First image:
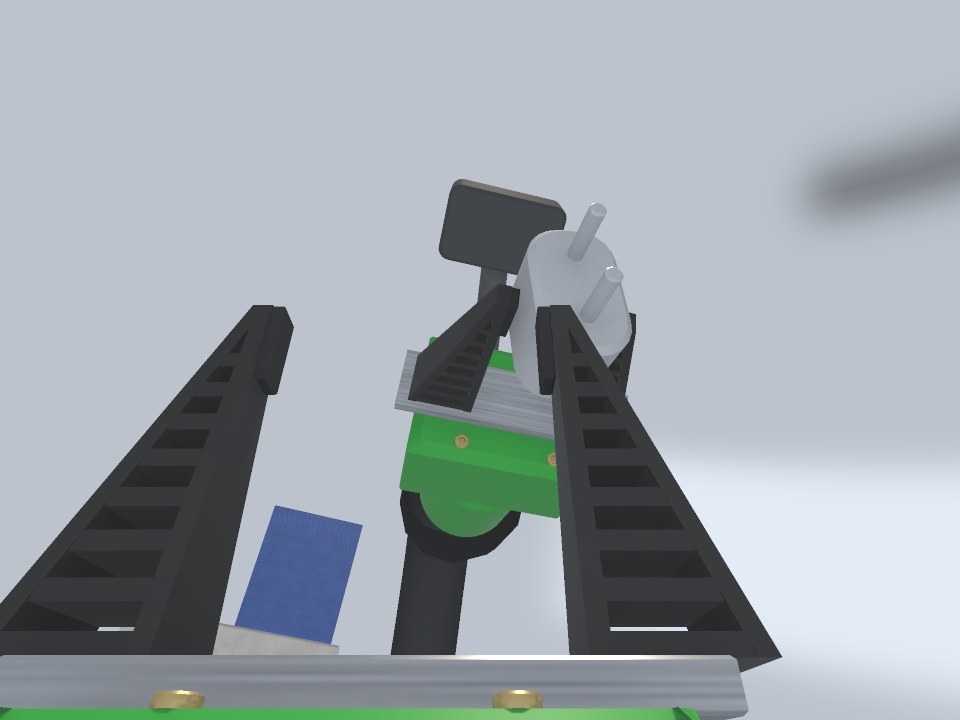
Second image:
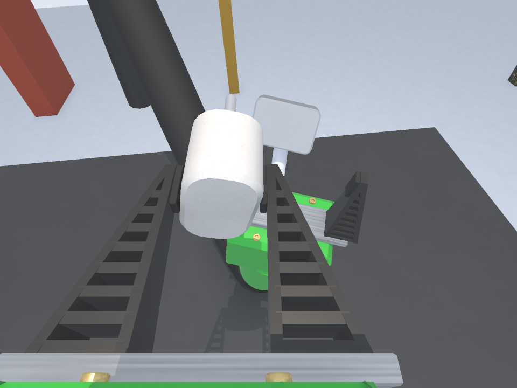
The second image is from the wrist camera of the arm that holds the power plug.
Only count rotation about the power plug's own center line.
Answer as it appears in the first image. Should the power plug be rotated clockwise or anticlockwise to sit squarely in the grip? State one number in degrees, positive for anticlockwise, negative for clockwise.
-13

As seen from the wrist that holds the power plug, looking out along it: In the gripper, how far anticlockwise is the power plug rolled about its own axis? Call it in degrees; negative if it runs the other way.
-13

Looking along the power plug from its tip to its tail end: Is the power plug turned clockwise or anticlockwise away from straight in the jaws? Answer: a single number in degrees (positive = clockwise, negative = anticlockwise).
-13

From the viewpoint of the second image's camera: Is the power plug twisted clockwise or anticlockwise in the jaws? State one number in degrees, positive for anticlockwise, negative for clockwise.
-13
